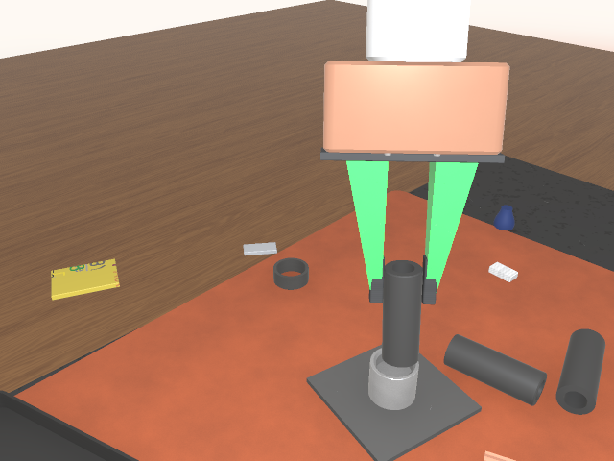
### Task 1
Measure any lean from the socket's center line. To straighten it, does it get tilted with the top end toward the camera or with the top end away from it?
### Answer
Top toward
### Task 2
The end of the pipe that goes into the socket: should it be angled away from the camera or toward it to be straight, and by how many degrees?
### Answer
Away from the camera, 8°
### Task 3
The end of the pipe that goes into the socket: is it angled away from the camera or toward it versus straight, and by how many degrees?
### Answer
Toward the camera, 8°
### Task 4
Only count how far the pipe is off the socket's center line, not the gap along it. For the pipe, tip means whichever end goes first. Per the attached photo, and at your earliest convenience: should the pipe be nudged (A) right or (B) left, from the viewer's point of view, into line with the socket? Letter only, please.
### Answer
B
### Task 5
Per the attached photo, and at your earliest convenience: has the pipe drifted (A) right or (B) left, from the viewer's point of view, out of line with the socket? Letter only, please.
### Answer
A
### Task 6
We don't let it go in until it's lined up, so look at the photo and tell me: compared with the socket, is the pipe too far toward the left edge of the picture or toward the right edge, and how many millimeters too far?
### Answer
Toward the right edge, 4.0 mm
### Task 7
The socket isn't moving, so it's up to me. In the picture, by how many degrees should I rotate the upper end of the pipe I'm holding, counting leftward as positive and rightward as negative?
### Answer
-3°
